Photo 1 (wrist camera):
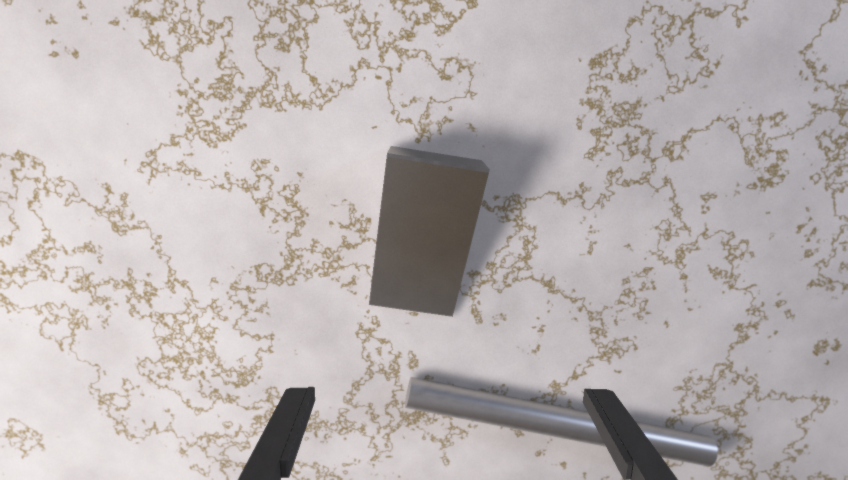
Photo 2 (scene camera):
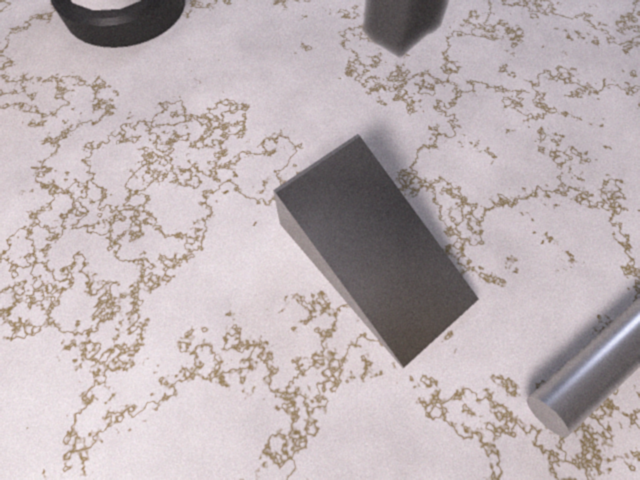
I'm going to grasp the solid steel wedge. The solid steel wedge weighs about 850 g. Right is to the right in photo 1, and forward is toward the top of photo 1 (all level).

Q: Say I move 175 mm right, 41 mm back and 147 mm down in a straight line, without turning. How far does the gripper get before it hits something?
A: All the way
